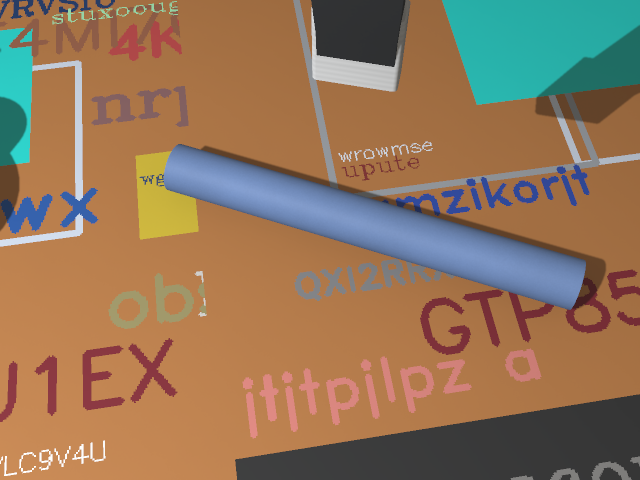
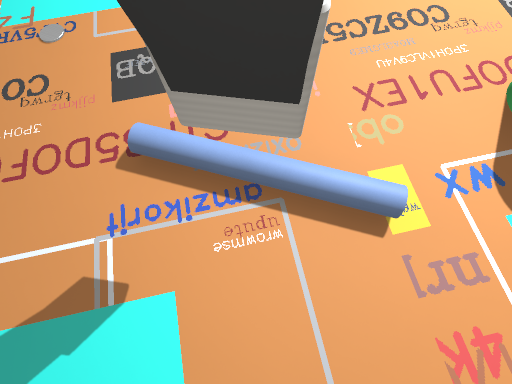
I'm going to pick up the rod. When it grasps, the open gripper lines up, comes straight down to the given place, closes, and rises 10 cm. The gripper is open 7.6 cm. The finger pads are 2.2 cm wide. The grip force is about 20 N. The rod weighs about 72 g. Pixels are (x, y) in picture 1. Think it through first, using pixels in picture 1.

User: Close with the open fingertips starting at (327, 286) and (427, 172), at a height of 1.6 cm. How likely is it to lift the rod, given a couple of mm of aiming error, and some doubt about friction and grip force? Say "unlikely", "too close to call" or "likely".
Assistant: Way in: clear.
The fingers overlap it by 0.7 cm from their tips.
They meet a corner or a slope.
That's too steep for friction to hold.
Answer: unlikely
